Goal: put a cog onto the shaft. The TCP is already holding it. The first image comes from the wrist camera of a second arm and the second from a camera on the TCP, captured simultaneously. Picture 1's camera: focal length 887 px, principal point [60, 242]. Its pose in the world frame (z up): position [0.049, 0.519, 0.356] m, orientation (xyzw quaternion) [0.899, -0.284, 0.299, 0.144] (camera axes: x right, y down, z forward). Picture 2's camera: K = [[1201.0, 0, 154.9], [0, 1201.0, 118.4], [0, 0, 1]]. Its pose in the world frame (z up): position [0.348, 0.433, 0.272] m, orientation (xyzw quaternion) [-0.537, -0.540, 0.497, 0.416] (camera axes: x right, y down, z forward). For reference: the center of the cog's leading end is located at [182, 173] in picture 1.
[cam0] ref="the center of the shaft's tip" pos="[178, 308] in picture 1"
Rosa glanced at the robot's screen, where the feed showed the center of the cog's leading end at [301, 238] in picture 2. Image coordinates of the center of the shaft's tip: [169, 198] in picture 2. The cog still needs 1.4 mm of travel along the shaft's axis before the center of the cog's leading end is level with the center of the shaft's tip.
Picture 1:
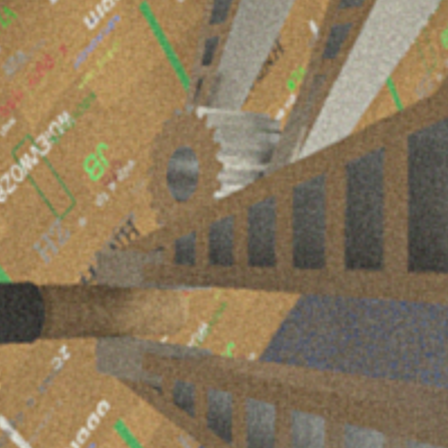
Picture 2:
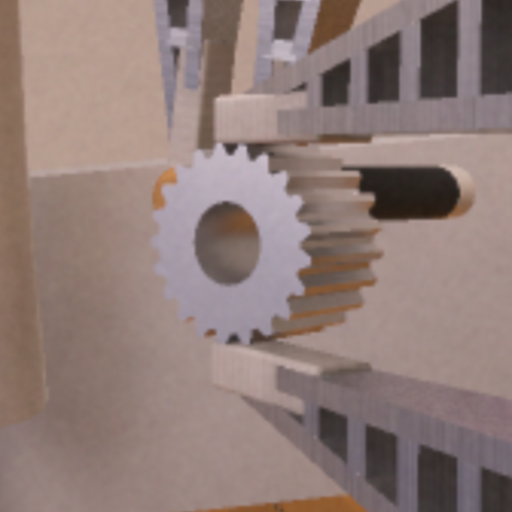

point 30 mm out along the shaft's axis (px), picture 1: [287, 305]
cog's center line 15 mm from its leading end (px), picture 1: [238, 176]
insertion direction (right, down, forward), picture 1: [-0.90, -0.01, -0.45]
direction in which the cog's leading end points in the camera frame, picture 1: [-0.90, -0.01, -0.45]
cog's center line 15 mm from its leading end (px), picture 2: [244, 242]
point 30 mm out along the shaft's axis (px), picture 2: [45, 202]
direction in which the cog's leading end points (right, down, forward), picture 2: [0.66, 0.03, 0.75]
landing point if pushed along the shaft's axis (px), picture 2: [306, 237]
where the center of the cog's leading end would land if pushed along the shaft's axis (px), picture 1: [177, 173]
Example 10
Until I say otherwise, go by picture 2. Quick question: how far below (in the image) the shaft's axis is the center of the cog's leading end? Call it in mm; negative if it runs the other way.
7.5
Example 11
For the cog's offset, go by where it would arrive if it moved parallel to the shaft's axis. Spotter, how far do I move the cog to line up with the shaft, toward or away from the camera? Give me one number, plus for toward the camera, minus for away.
-28.1 mm
